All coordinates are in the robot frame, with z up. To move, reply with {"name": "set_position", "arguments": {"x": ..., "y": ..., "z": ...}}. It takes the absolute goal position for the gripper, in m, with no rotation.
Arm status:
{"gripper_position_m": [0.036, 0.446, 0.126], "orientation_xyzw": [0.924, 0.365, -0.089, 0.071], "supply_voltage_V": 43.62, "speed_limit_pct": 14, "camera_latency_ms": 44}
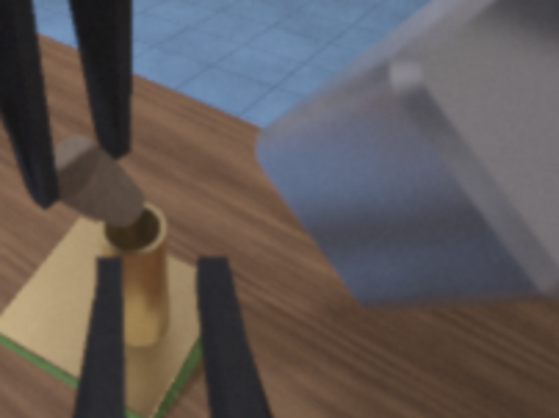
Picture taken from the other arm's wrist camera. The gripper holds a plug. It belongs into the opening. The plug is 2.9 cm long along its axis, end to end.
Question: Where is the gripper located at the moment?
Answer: [0.036, 0.446, 0.126]

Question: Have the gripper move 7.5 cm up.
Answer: {"name": "set_position", "arguments": {"x": 0.036, "y": 0.446, "z": 0.201}}
